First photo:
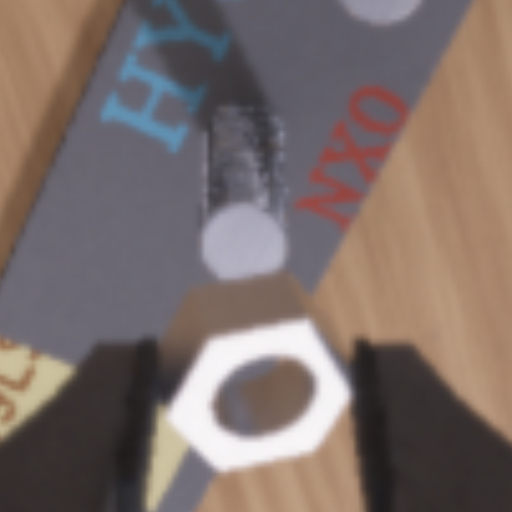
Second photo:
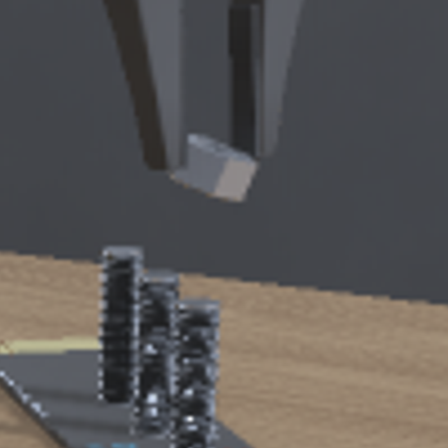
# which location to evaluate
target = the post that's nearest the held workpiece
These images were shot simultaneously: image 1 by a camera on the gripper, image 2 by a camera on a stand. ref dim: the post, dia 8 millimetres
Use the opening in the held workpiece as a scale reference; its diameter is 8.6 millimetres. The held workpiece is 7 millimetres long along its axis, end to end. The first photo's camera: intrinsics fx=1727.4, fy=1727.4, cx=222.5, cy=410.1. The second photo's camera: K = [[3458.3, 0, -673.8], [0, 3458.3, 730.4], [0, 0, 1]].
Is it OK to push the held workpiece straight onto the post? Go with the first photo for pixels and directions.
Not yet. Tilt the held workpiece's tail end 16° left and 14° closer to the camera, pivoting on its leading end. Then slide it straight on.
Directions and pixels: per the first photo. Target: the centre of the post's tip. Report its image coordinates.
(242, 245)
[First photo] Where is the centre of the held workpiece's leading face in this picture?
(241, 340)
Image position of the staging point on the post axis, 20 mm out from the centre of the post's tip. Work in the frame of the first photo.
(241, 343)
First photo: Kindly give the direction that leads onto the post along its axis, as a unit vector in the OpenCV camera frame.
[0.02, -0.47, 0.88]
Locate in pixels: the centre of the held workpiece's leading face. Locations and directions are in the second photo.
(201, 185)
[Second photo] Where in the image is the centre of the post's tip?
(197, 302)
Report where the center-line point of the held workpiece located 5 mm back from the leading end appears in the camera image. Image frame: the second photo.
(213, 157)
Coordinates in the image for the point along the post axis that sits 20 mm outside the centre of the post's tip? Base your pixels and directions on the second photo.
(202, 185)
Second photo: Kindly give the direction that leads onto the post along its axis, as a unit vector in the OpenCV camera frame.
[0.04, 0.95, 0.31]
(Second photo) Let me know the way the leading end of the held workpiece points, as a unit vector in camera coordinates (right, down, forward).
[-0.31, 0.87, 0.38]
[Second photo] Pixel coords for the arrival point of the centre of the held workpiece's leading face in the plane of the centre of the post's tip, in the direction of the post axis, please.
(196, 301)
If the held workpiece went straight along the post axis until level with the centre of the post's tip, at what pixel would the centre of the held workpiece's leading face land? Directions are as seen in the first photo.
(242, 242)
